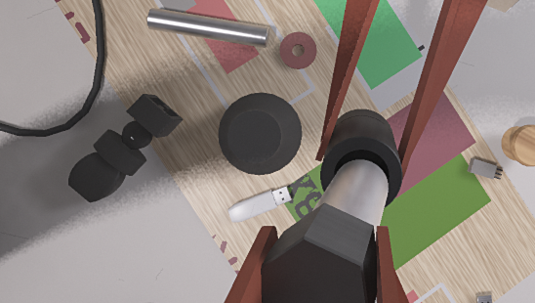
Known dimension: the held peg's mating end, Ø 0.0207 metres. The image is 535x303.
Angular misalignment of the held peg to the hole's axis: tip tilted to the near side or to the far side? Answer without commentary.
far side
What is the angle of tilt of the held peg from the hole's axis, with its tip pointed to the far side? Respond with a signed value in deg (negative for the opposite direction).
3
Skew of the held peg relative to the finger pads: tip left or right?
right
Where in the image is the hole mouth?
(361, 176)
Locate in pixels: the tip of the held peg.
(361, 184)
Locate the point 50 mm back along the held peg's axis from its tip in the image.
(335, 245)
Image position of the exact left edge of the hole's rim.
(333, 176)
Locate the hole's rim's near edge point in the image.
(361, 149)
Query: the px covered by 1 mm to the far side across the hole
2.4
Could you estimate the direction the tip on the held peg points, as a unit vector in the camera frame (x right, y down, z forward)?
[0.13, -0.12, 0.98]
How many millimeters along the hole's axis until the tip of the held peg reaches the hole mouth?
7 mm
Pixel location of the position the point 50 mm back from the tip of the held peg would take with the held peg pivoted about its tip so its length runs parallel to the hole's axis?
(361, 254)
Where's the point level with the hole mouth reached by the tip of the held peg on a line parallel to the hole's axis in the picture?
(361, 177)
